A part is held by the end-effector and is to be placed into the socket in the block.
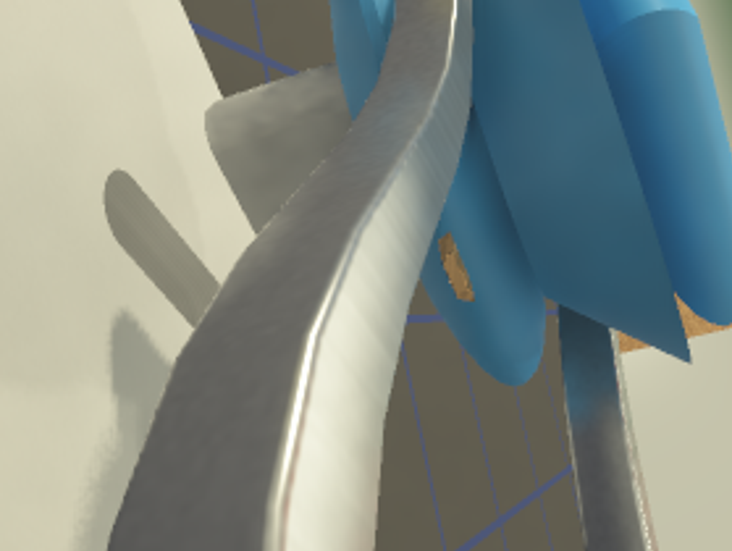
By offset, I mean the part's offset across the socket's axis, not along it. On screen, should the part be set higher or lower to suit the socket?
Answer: lower
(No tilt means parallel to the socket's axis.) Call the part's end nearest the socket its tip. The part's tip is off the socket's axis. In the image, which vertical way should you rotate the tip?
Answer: Up
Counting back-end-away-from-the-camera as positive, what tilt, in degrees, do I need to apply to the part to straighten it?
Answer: -7.3 degrees
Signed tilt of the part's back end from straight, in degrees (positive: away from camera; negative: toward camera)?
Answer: +7.3°
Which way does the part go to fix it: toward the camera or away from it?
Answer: Away from the camera, 4 mm.
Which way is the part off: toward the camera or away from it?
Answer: Toward the camera, 4 mm.
